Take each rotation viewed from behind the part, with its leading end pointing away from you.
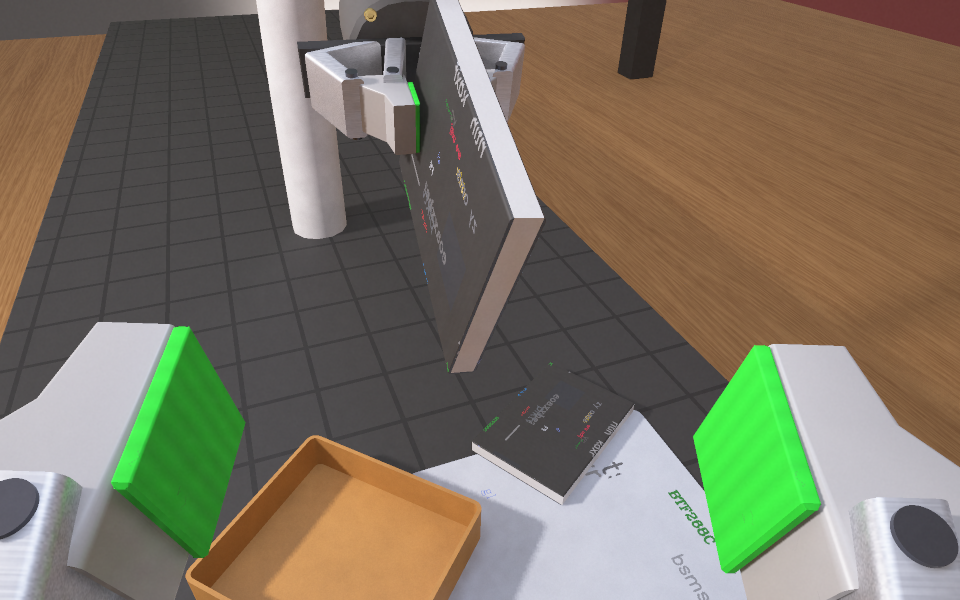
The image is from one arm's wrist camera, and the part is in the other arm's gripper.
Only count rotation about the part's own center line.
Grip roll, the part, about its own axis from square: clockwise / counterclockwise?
Counterclockwise
